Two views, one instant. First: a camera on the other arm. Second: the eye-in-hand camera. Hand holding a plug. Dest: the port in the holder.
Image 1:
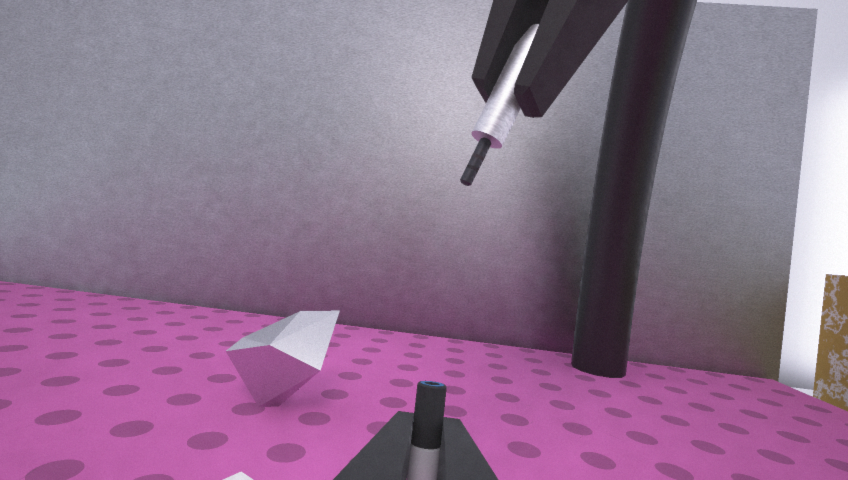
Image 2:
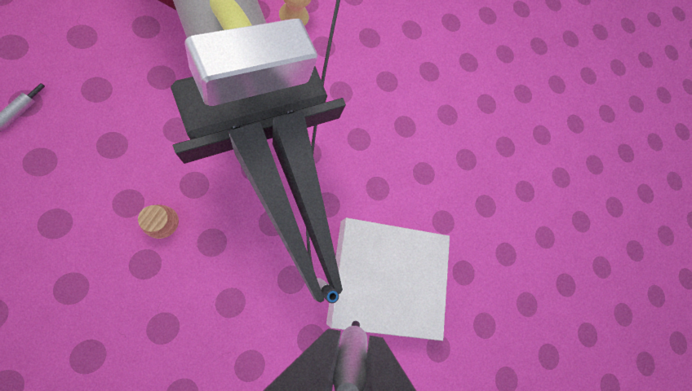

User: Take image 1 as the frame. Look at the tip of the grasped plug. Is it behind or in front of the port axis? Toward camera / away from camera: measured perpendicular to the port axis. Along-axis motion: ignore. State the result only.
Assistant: In front
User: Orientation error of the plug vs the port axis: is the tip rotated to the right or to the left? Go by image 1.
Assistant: Left
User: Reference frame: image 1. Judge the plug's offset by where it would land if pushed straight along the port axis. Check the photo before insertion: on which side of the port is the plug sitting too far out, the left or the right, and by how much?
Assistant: The right, 3 mm
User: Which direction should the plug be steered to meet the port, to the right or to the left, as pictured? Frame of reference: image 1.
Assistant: It should be steered to the left.
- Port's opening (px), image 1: (432, 383)
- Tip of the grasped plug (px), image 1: (464, 184)
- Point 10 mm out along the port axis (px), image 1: (436, 344)
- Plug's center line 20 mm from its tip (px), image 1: (495, 121)
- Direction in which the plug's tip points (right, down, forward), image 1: [-0.44, 0.89, -0.07]
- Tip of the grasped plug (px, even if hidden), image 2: (355, 324)
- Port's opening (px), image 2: (332, 296)
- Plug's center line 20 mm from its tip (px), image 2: (353, 345)
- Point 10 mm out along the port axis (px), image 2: (337, 300)
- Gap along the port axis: 0.054 m
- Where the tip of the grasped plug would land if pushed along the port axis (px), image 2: (326, 296)
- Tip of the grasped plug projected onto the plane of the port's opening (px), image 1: (443, 386)
